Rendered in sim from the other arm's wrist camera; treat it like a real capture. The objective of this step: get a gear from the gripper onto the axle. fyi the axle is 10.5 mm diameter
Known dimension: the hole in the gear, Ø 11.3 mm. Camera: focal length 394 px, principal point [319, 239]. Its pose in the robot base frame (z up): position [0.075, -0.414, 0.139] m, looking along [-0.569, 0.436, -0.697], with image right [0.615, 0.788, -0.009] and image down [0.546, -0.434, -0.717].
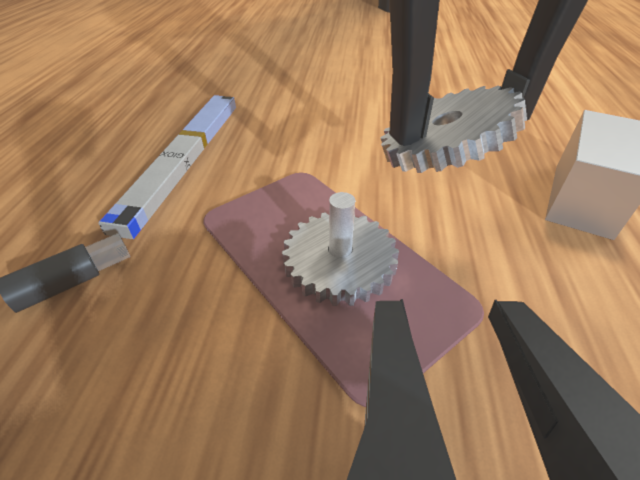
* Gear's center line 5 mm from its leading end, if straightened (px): [454, 124]
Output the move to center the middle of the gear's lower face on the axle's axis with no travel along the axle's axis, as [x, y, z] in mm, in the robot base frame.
[-15.7, -41.7, 0.0]
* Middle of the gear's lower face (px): [451, 135]
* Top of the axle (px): [342, 200]
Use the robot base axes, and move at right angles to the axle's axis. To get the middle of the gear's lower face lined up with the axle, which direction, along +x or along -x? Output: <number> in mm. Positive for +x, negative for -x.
-16
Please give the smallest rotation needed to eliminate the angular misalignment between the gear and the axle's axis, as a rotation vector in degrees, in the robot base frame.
[-12, 21, 0]
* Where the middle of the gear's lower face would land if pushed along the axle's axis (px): [440, 180]
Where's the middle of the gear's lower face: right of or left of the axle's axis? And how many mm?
39 mm right
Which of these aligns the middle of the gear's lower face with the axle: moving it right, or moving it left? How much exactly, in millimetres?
39 mm left
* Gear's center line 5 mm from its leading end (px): [448, 124]
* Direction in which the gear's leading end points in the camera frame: [0.38, 0.76, 0.52]
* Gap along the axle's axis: 21 mm
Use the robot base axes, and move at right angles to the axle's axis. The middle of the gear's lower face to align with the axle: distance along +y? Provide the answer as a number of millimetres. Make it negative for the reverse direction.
-42
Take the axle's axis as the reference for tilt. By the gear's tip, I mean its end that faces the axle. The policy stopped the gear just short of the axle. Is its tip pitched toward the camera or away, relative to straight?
Its tip is pitched toward the camera.
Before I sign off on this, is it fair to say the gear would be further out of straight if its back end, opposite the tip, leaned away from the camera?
Yes
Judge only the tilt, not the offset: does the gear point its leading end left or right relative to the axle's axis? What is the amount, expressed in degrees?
24° right
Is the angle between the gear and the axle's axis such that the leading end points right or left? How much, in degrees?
24° right
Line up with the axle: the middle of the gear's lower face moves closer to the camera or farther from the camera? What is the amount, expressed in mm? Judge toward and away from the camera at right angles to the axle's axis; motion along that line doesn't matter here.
22 mm closer
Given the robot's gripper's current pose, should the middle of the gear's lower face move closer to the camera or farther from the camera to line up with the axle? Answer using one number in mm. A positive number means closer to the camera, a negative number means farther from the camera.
22
